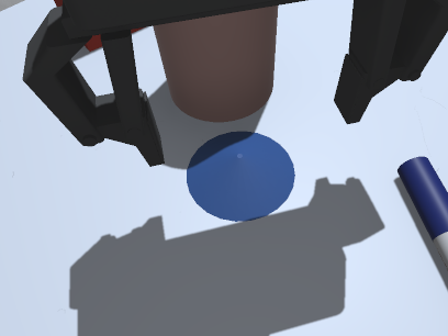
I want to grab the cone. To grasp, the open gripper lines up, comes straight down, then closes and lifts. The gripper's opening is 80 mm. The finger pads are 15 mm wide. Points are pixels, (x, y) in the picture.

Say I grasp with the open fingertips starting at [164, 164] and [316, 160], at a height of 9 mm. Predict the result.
It slips out of the fingers as they lift.
